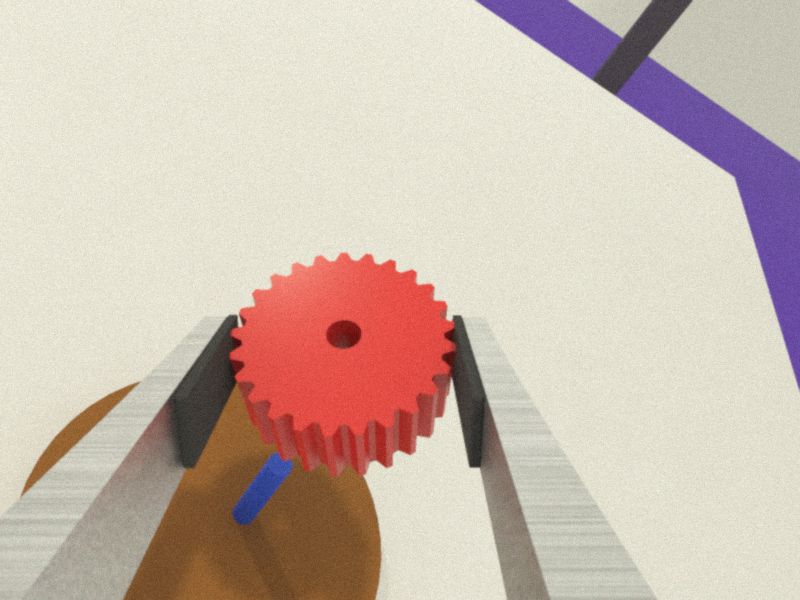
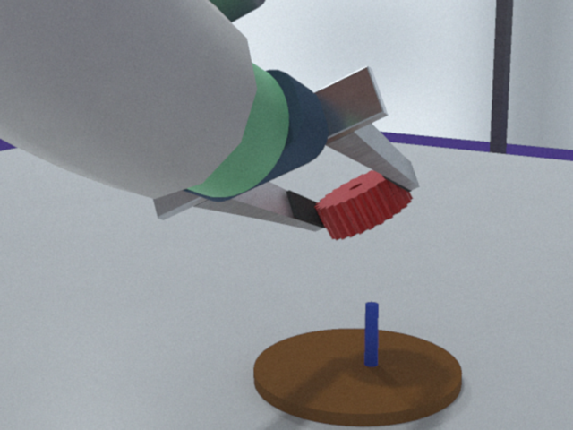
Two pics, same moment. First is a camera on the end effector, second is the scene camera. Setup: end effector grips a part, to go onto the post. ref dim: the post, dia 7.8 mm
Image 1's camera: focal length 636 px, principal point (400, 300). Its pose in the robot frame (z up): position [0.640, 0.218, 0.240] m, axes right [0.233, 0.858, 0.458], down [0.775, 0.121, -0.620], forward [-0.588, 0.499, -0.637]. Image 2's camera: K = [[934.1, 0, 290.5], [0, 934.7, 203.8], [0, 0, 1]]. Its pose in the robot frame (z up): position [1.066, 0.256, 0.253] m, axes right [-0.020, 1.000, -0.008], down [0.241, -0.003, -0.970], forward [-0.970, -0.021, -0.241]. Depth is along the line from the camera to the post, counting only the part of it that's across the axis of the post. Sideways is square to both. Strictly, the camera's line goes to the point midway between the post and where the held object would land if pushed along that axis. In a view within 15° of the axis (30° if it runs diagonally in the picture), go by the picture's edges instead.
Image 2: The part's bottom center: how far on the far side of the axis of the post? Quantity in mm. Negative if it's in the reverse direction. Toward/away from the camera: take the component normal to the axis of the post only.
-3
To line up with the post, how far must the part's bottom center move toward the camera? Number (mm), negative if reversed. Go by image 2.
-3
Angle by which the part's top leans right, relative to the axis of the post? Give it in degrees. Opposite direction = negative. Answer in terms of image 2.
-27
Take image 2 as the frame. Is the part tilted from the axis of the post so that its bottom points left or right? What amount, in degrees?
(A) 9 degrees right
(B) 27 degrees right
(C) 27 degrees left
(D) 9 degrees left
B
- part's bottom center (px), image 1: (348, 380)
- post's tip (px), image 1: (280, 464)
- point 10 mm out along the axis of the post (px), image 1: (291, 448)
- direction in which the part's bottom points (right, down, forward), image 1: [-0.01, 0.63, 0.78]
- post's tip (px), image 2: (371, 303)
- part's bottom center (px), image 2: (371, 217)
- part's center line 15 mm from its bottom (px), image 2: (359, 194)
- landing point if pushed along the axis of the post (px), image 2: (370, 305)
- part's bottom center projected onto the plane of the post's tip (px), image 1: (278, 473)
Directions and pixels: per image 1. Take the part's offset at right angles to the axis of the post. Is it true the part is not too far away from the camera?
Yes
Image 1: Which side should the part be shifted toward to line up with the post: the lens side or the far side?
the far side
